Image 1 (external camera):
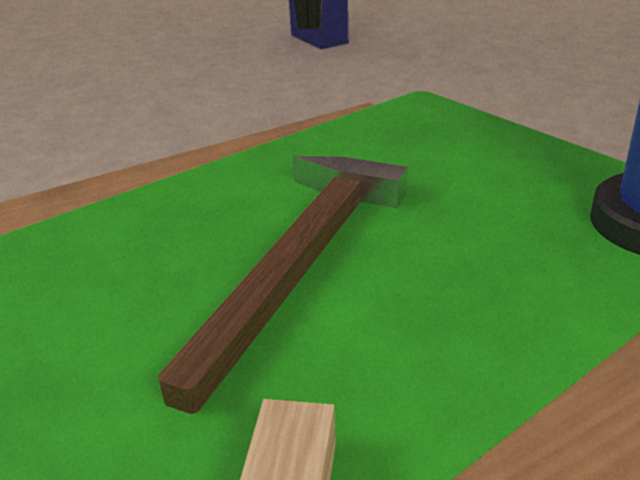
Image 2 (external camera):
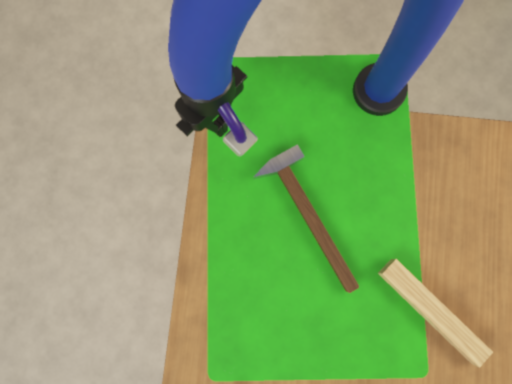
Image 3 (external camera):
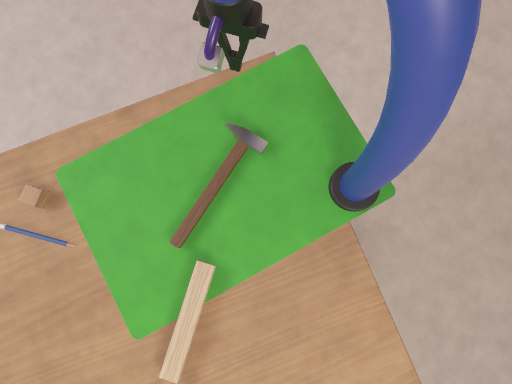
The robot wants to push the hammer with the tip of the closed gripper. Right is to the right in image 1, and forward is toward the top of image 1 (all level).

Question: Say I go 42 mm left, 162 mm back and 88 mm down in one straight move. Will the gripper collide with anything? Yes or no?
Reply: No
